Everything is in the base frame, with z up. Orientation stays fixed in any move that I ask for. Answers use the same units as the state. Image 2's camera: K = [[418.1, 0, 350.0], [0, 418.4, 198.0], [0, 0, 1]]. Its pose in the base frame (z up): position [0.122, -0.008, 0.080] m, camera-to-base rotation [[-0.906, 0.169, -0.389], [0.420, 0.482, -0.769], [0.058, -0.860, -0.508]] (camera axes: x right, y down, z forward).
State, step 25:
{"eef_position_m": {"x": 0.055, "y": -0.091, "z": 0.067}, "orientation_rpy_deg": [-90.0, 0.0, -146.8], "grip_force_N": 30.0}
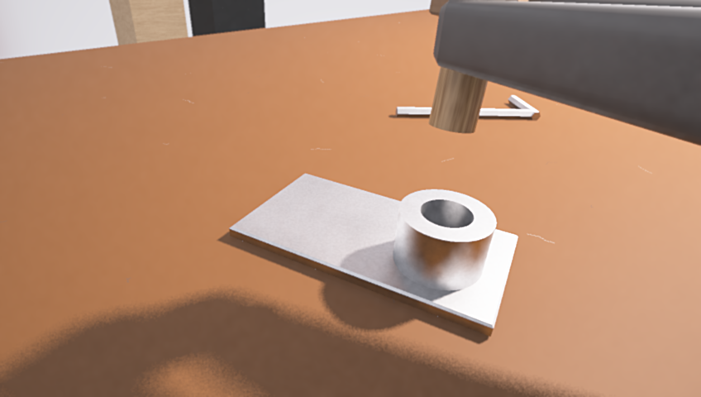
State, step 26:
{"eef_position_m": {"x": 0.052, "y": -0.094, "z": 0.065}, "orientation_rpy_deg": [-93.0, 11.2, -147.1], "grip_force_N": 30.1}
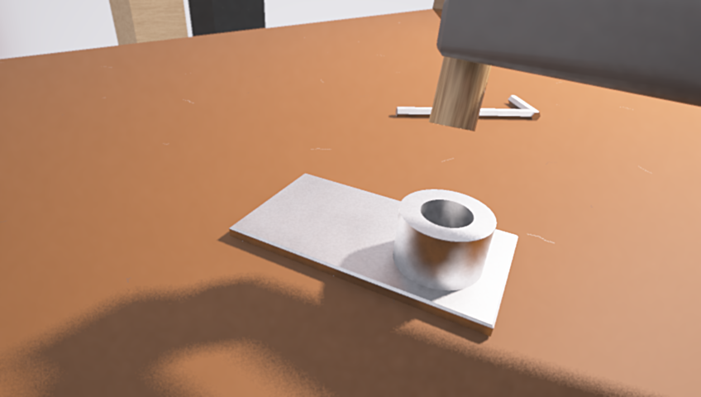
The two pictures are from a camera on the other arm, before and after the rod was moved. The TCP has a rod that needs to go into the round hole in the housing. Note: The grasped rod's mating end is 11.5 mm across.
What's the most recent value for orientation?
[-93.0, 11.2, -147.1]

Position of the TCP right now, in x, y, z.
{"x": 0.052, "y": -0.094, "z": 0.065}

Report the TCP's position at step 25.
{"x": 0.055, "y": -0.091, "z": 0.067}
